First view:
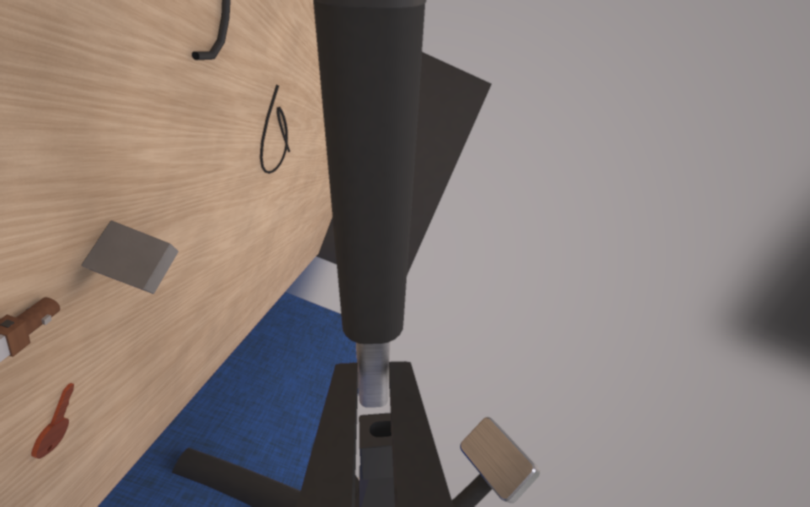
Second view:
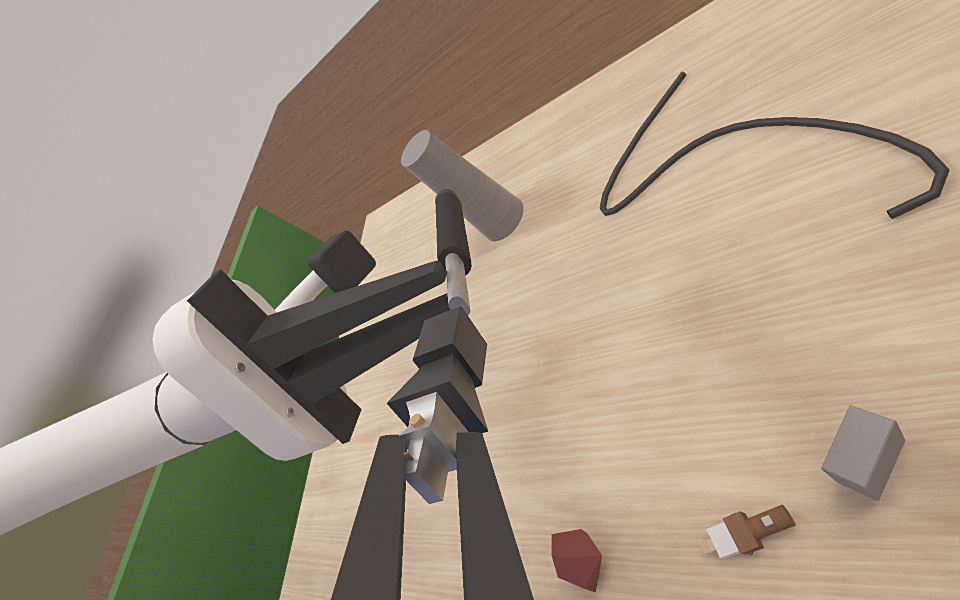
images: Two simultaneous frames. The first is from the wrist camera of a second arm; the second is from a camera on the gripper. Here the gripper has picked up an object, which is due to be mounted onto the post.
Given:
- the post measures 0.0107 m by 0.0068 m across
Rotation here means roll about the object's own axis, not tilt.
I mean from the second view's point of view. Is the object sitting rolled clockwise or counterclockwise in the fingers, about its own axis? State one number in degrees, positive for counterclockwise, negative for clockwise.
32
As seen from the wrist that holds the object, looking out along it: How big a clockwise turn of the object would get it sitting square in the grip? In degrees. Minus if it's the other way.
32
